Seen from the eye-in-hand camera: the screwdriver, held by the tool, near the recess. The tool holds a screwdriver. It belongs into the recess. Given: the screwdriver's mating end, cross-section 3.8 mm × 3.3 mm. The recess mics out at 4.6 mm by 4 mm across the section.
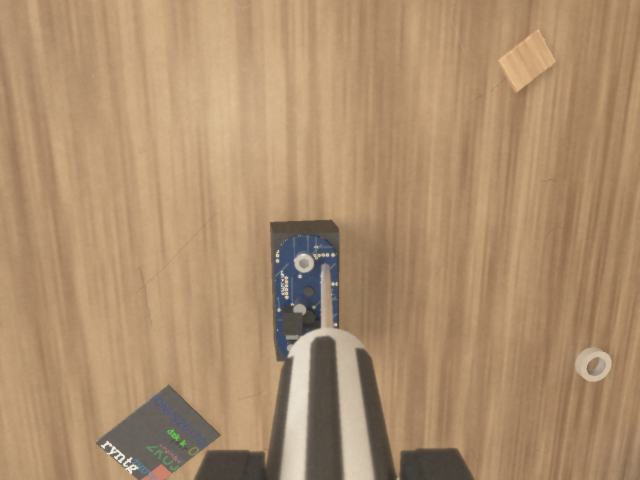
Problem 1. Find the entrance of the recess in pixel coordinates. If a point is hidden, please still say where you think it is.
(304, 263)

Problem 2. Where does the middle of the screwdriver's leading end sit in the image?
(325, 267)

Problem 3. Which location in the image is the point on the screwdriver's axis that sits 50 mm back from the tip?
(326, 312)

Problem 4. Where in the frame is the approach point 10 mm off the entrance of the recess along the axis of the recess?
(303, 270)

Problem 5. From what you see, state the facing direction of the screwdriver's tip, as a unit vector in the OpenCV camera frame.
[-0.01, -0.25, 0.97]

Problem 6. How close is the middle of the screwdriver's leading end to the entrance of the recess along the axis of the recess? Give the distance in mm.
2.3 mm

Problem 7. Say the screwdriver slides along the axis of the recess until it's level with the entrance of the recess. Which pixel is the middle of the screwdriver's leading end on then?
(325, 265)

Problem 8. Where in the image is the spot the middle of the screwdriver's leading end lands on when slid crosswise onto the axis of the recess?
(304, 265)

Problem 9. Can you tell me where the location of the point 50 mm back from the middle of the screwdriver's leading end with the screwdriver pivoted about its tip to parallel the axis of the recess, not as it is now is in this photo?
(326, 312)

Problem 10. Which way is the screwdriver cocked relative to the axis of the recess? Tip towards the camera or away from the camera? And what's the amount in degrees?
0°
